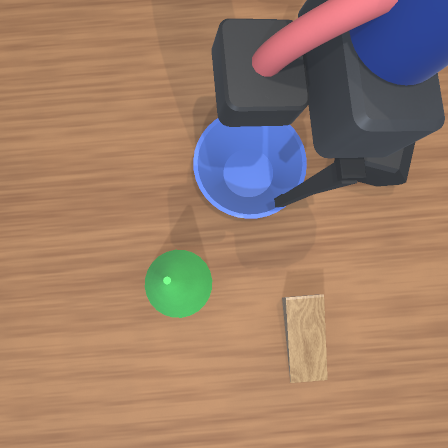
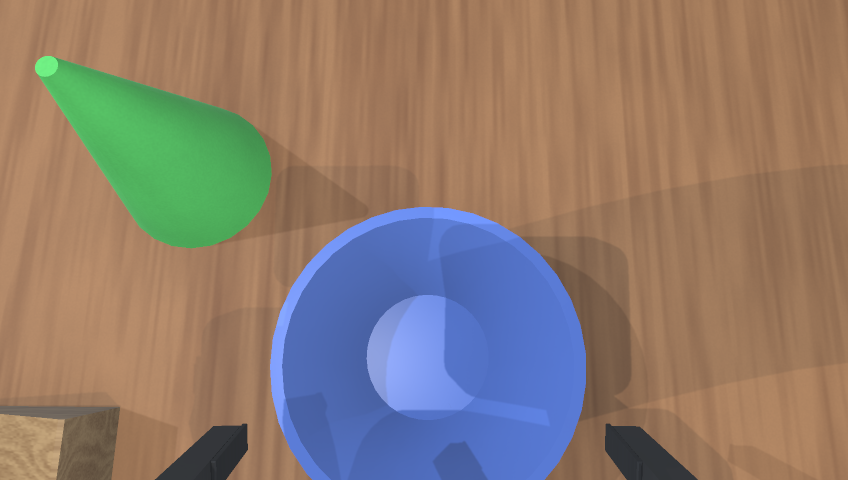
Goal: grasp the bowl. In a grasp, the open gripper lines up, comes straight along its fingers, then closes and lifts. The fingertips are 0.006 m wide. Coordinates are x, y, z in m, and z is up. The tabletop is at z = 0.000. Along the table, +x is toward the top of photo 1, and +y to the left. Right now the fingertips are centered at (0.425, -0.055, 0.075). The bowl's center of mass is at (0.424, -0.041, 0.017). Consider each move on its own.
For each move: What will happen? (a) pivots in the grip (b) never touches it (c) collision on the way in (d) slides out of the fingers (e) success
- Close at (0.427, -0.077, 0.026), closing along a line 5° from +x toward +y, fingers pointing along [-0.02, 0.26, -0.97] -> d
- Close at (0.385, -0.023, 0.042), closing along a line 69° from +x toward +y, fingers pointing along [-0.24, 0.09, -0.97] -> b
